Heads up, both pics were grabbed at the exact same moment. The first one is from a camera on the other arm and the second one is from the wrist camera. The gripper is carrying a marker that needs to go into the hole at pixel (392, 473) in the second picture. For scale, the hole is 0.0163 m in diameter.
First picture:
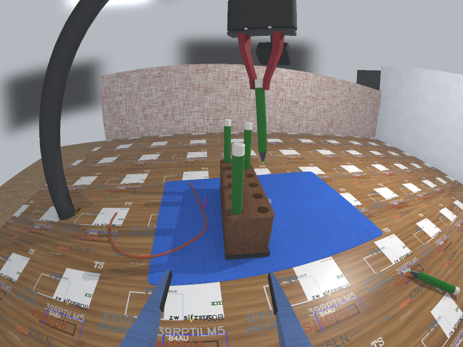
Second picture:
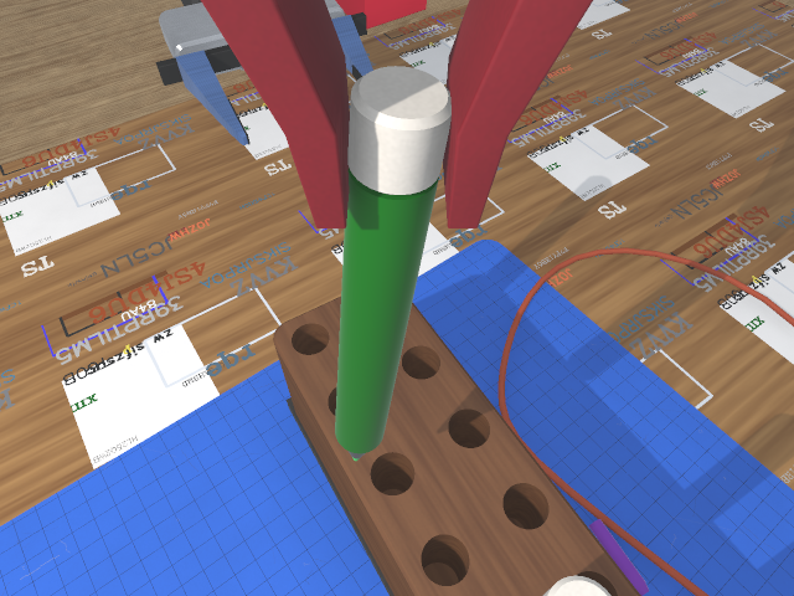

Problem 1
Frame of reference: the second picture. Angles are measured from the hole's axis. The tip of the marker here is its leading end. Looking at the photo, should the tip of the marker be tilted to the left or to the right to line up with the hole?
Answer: To the right.
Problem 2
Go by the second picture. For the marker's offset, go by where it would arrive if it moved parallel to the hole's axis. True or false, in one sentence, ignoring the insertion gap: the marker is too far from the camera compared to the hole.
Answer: False, it is not too far from the camera.
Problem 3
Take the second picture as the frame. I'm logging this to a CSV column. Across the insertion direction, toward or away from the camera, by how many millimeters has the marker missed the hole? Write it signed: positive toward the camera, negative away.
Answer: 7.1
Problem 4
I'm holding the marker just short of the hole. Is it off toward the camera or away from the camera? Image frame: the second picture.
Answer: It's off toward the camera.
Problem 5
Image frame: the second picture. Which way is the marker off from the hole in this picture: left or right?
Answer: left
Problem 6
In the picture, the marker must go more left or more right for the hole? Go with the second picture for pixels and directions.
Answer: More right
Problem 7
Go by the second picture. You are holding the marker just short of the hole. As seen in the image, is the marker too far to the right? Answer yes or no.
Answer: No
